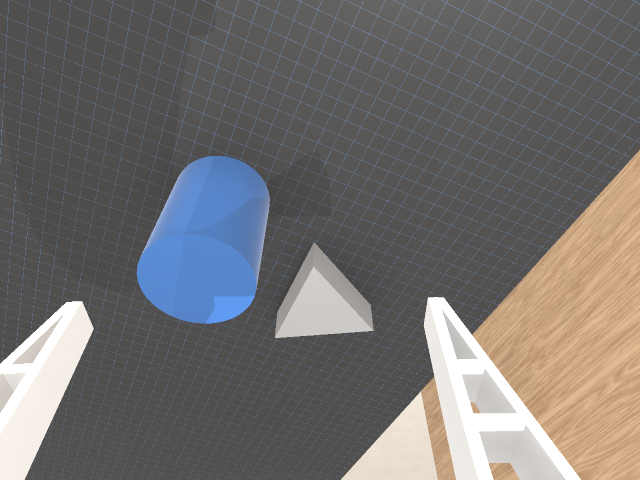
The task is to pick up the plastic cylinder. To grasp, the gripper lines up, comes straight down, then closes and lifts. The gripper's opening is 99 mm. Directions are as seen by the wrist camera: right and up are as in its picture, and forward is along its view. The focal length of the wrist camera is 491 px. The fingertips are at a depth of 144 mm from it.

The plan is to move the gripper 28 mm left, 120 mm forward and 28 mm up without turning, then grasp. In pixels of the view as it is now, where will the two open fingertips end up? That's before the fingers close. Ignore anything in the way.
[142, 229] and [326, 226]

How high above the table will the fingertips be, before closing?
51 mm

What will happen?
It's held firmly, and lifts cleanly.

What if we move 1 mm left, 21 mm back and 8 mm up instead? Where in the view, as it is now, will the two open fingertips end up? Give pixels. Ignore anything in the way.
[44, 294] and [437, 289]

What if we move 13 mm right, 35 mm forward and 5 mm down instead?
[169, 315] and [441, 311]

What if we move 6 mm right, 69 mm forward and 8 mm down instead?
[176, 308] and [404, 305]

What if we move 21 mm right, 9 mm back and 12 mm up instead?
[148, 277] and [510, 272]
